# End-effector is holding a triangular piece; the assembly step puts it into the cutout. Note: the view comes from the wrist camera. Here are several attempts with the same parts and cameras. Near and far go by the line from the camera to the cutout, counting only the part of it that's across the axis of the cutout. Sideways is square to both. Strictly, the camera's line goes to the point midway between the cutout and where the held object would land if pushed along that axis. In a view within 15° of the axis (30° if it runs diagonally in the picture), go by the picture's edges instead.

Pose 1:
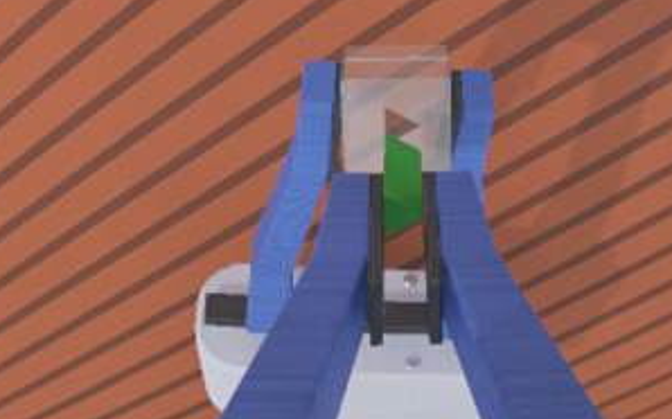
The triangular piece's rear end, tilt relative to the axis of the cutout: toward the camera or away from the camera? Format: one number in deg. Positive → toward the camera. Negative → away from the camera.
0.0
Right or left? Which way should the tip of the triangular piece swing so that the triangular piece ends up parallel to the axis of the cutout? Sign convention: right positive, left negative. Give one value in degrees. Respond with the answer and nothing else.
0.0
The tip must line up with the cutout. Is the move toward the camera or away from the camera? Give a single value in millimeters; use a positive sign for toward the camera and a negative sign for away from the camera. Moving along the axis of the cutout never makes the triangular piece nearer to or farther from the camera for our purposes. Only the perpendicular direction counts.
0.0

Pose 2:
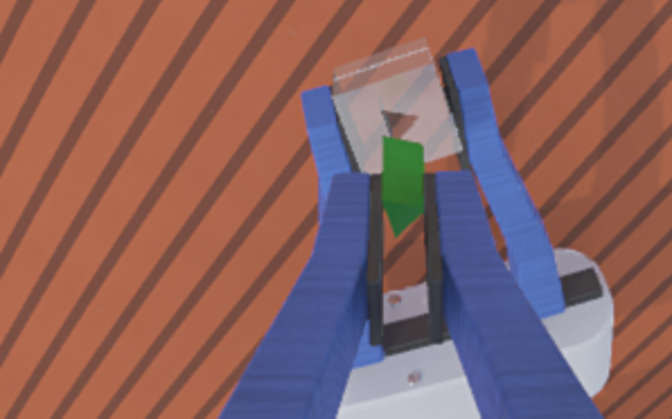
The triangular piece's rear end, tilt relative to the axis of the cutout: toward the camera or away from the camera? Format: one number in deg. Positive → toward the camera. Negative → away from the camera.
-2.7
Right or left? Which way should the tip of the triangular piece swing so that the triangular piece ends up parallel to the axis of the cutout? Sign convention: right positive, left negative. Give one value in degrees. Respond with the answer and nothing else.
-2.9
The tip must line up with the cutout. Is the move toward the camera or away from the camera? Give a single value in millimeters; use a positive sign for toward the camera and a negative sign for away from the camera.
-1.7

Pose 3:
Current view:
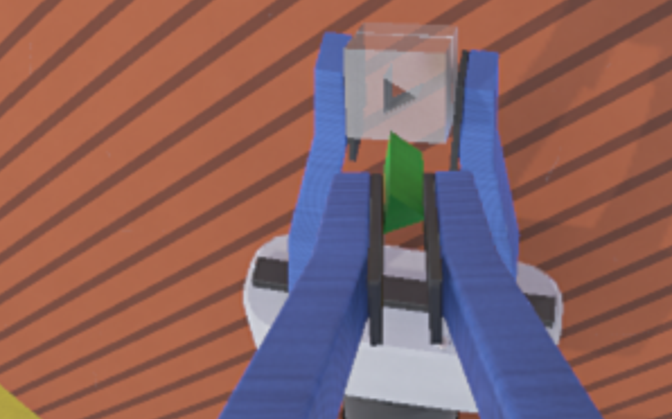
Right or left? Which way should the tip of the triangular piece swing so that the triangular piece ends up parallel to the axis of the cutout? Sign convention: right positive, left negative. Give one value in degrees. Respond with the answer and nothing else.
10.3

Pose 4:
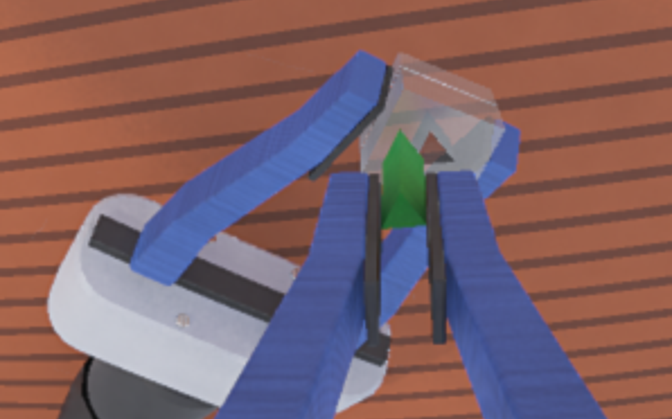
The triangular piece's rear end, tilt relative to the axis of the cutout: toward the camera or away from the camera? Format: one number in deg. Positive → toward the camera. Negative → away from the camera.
1.4
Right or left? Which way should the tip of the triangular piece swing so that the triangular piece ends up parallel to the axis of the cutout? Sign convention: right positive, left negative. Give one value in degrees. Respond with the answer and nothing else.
-1.9
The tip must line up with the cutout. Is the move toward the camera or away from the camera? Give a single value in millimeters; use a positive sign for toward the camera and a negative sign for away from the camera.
-4.2

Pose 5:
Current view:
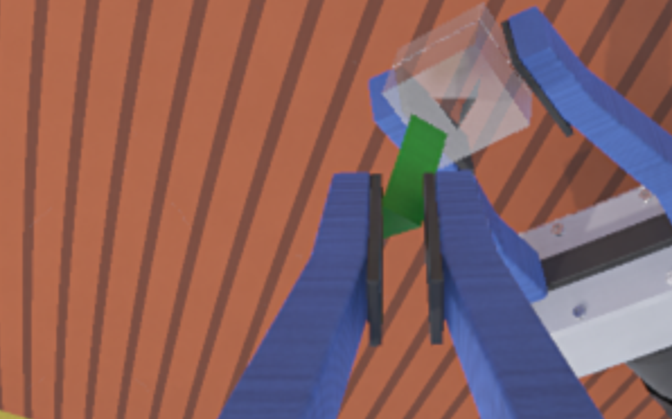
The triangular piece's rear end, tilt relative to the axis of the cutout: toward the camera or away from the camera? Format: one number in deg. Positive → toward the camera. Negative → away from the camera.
-7.0
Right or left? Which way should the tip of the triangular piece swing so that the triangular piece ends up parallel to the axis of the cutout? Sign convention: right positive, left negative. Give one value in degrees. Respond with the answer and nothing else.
-2.0
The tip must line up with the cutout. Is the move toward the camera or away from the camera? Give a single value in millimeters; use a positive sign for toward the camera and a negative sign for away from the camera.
-0.5

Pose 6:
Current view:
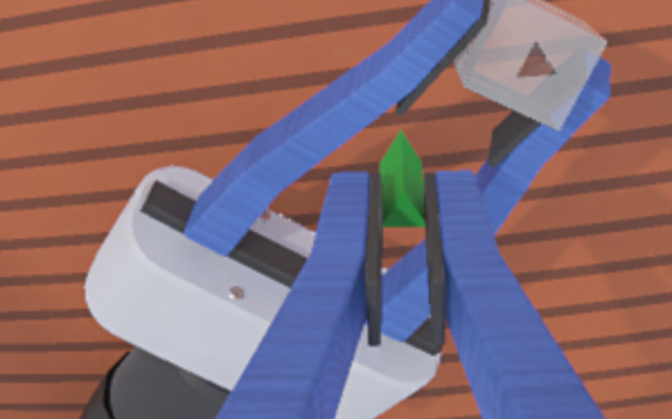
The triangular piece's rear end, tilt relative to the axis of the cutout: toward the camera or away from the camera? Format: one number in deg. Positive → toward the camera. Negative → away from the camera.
-3.6
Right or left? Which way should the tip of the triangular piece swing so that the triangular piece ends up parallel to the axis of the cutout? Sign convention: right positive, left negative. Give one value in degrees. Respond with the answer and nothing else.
-3.7
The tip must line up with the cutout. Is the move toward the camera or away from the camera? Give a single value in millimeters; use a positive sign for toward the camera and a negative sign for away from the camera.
3.3
